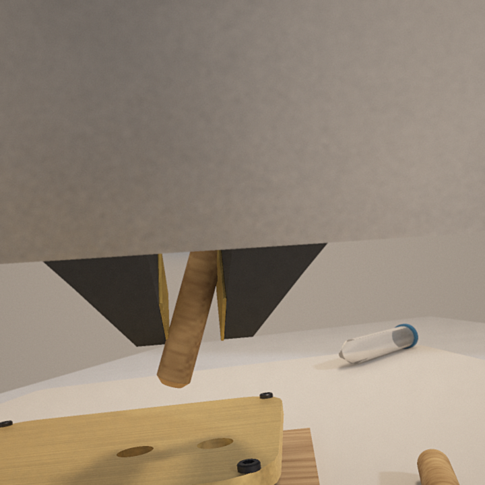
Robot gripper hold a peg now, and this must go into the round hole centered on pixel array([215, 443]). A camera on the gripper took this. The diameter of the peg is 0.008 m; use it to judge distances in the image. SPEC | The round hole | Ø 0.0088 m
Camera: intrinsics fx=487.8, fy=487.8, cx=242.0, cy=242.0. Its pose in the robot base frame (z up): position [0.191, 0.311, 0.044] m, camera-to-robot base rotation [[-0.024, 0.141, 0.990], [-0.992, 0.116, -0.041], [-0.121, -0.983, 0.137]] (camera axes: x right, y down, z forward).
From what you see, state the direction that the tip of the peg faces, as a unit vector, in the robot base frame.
[0.05, 0.37, -0.93]
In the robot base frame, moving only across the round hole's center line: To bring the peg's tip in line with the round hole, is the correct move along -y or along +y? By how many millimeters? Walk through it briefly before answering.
Move right ≈ 8.6 mm, along [0.09, -1.00, 0.00]
Move farther from the camera ≈ 5.9 mm, along [1.00, 0.09, 0.00]
y: 8.6 × -1.0 + 5.9 × 0.09 = -8.1 mm
Final answer: -y, 8.1 mm
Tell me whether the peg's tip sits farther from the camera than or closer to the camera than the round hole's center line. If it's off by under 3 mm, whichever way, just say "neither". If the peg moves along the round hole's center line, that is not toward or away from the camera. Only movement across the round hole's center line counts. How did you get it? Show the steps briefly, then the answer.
Tip at [171, 384], round hole at [215, 443]
Gap along the axis ≈ 15.7 mm
Pushed straight in, it lands at [178, 455]
Its miss has a component of 6.7 px closer to the camera
Scale that way ≈ 1.15 px/mm
Offset = 6.7 / 1.15 = 5.8 mm
Final answer: Closer
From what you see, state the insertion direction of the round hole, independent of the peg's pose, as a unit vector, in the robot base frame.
[0.00, 0.00, -1.00]
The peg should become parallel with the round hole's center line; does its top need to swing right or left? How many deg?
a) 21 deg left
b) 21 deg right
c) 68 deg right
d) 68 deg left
a
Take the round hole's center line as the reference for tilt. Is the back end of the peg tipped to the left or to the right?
right
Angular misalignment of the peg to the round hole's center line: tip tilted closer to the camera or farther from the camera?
Farther
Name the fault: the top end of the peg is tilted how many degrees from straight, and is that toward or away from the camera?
5 degrees toward the camera
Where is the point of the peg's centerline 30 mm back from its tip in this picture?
[205, 258]
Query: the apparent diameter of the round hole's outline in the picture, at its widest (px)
37 px
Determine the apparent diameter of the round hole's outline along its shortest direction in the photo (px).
10 px
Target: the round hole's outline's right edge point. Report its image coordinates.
[233, 440]
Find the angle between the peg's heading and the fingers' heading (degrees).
63 deg
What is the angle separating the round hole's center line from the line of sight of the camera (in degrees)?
76 deg
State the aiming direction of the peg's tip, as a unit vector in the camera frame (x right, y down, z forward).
[-0.25, 0.96, -0.09]
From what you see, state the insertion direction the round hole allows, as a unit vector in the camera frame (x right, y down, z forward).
[0.12, 0.98, -0.14]
